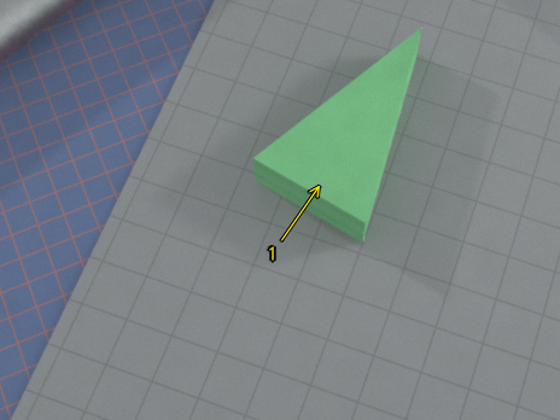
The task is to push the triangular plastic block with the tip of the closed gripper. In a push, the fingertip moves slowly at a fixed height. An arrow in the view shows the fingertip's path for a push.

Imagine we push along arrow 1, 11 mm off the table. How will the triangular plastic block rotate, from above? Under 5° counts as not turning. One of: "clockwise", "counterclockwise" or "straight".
straight
